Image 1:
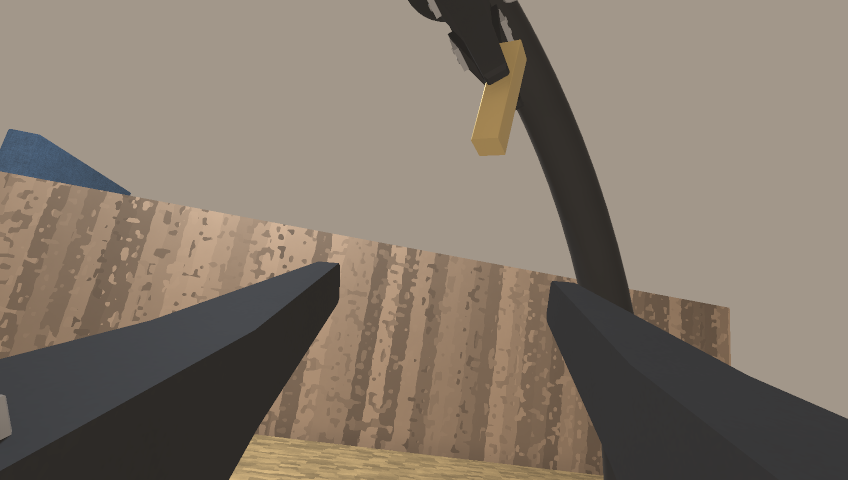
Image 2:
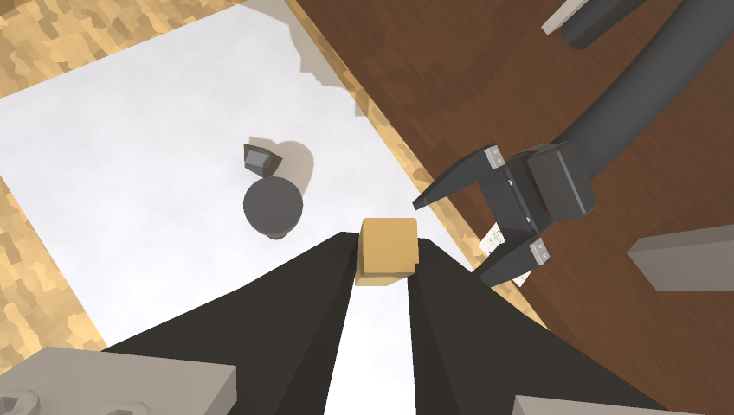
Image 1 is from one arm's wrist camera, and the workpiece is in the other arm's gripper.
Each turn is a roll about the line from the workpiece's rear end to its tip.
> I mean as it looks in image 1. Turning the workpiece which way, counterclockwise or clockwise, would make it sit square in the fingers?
Counterclockwise
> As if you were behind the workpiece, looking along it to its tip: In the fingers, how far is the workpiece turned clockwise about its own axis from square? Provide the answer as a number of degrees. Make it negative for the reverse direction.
-6
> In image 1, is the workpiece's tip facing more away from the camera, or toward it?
Toward
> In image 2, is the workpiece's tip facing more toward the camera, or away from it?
Away
